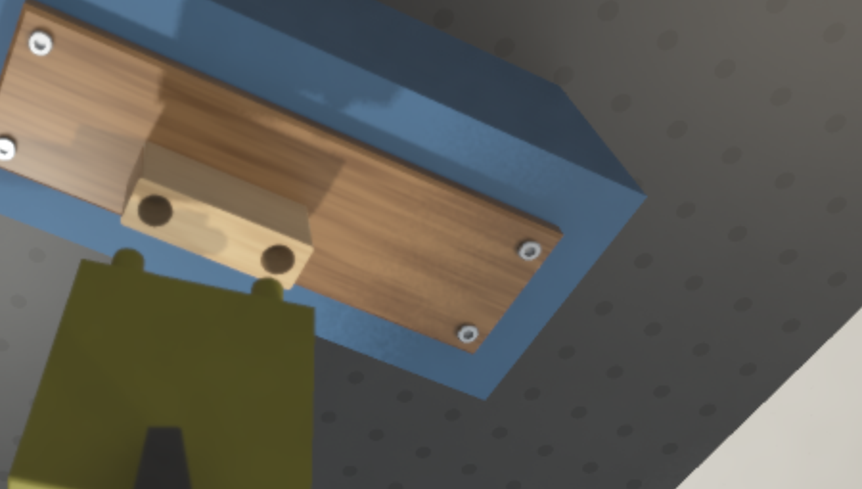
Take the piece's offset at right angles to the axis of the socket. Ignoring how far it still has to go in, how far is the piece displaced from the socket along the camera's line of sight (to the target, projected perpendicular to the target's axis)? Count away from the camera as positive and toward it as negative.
+1 mm
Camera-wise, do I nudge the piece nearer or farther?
nearer
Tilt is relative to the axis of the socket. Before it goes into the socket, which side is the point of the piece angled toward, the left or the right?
It's angled toward the right.
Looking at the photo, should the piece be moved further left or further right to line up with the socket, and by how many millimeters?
Further right, 3 mm
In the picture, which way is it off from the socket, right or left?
left
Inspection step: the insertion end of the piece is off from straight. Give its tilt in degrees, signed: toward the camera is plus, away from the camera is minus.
5.4°
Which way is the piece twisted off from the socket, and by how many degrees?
Counterclockwise, 13.1°
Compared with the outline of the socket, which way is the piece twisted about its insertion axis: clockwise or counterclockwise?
It's twisted counterclockwise.
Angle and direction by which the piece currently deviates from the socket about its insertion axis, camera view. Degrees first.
13.1° counterclockwise
